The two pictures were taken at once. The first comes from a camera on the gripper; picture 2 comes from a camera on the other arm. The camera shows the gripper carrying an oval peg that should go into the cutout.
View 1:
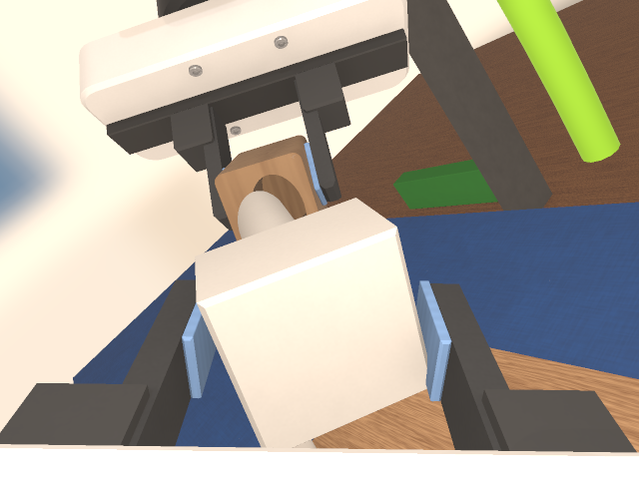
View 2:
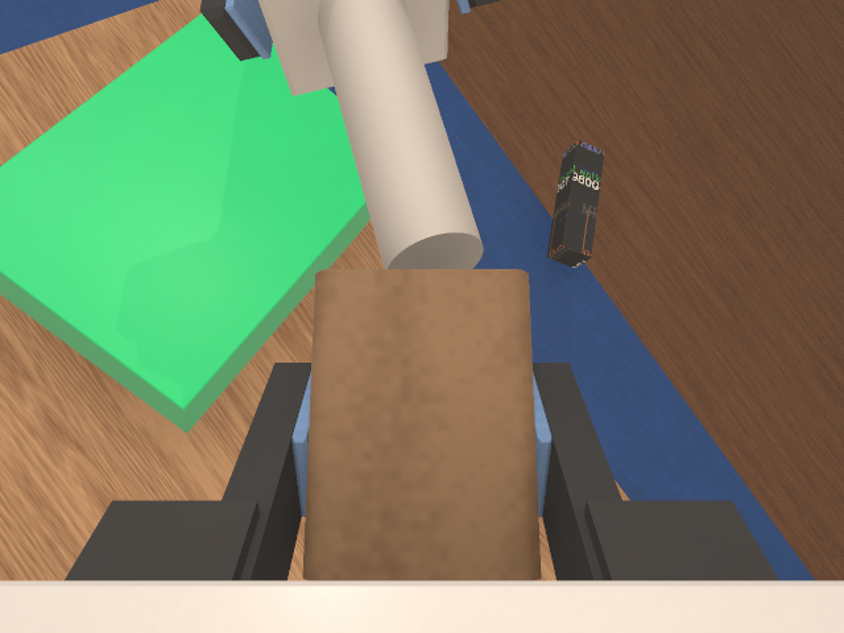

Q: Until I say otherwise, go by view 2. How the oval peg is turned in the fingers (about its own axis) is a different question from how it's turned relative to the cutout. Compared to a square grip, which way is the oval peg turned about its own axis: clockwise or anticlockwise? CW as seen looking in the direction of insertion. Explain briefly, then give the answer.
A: Across its tip, its midline runs from (387, 277) to (482, 252)
Square in the fingers, that would run from (390, 281) to (481, 247)
So it's rolled about 17° anticlockwise
=> anticlockwise

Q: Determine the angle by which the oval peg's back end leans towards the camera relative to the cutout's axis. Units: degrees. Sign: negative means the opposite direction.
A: -3

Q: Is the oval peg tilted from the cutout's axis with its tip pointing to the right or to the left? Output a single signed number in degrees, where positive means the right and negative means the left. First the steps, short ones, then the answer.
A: Tip at (435, 265)
50 mm back along its center line: (365, 30)
If it were straight, that would be at (433, 12)
The difference has a component of 69.1 px to the left
At about 5.25 px/mm, that's 69.1 / 5.25 = 13.2 mm
Its back end leans asin(13.2 / 50) = 15° that way, so its tip points to the right
=> 15

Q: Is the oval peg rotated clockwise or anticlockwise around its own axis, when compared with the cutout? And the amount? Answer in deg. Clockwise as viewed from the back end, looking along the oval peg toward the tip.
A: 1 degree clockwise
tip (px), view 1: (265, 227)
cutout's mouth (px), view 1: (279, 211)
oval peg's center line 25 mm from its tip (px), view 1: (279, 254)
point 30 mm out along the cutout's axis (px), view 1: (269, 243)
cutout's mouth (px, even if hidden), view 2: (406, 300)
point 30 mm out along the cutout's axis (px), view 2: (407, 135)
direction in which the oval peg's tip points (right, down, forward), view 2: [0.26, 0.93, -0.27]
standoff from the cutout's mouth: 6.8 mm
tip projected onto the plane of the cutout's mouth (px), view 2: (435, 304)
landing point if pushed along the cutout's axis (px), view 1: (268, 221)
